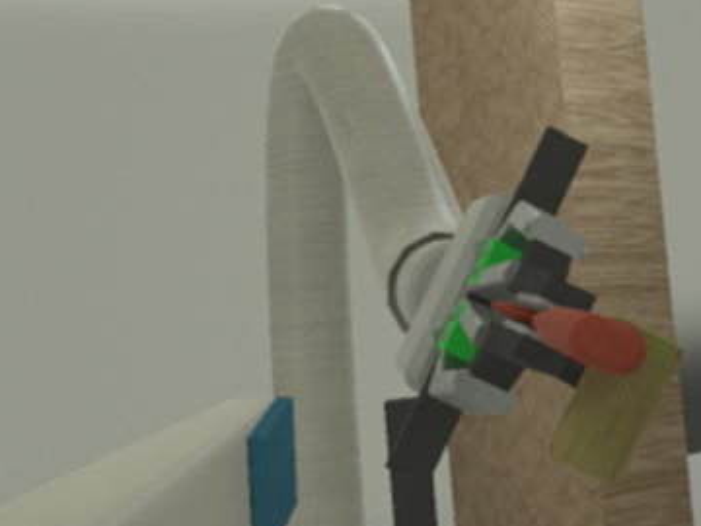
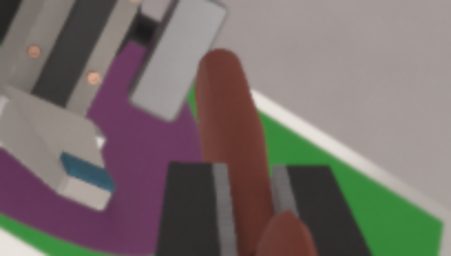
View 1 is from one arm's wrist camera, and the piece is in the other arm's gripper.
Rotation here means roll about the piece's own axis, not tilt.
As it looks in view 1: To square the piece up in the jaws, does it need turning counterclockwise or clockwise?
Clockwise
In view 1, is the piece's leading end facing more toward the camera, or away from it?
Toward
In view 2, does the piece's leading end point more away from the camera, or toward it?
Away
